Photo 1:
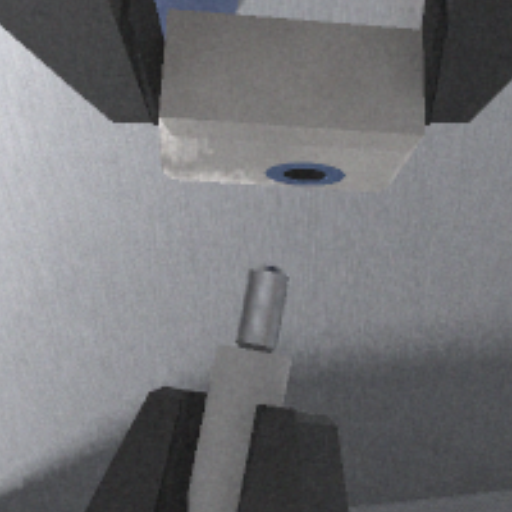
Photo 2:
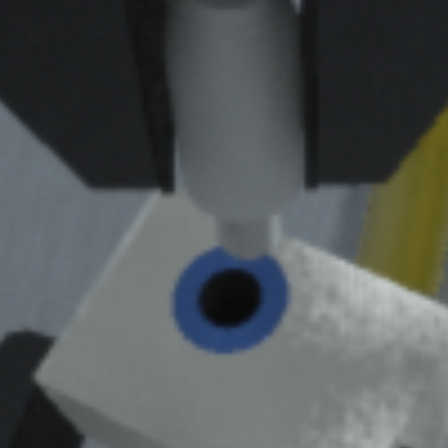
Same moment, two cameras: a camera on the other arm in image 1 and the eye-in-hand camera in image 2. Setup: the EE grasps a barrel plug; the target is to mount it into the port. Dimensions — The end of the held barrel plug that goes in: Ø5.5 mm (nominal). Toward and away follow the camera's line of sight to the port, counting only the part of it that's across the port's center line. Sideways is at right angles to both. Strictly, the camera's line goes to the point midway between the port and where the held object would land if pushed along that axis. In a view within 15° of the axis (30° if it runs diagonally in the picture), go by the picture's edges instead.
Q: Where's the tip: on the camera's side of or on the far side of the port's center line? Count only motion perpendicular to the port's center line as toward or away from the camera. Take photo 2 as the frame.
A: Camera's side

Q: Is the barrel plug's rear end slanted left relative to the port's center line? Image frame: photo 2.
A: No

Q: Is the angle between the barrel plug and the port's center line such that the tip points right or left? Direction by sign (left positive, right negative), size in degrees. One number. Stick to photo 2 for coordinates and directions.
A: 10

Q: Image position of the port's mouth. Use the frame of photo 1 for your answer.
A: (305, 174)

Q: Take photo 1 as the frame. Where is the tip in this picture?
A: (270, 267)

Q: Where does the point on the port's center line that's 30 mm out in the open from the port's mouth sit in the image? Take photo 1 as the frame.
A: (297, 404)

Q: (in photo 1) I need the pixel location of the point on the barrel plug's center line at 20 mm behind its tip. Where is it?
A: (241, 421)

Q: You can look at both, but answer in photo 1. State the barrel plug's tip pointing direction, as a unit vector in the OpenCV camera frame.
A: [0.17, -0.96, 0.22]

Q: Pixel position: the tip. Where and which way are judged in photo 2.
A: (249, 234)

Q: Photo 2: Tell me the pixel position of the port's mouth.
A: (230, 298)

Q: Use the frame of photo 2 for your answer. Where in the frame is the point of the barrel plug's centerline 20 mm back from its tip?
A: (238, 107)

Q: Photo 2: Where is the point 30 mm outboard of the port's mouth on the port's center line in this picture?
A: (141, 135)

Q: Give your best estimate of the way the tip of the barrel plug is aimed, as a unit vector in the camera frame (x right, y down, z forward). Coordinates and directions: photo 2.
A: [-0.01, 0.48, 0.88]

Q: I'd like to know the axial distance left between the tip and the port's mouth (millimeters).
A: 12

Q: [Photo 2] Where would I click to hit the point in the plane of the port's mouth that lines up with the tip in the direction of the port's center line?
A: (279, 295)

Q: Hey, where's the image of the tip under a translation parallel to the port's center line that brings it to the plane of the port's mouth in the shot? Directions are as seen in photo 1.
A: (274, 177)
